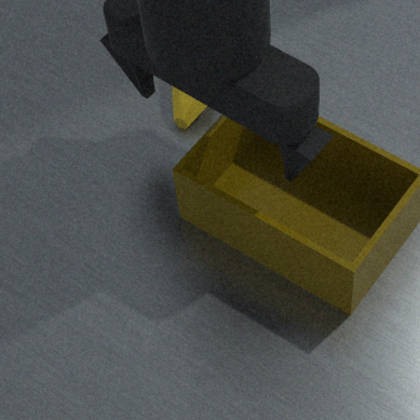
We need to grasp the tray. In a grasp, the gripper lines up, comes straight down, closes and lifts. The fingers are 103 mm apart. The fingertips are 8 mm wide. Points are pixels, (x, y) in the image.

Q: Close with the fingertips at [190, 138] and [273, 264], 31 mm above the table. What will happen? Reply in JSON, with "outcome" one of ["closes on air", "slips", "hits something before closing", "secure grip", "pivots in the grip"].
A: {"outcome": "slips"}
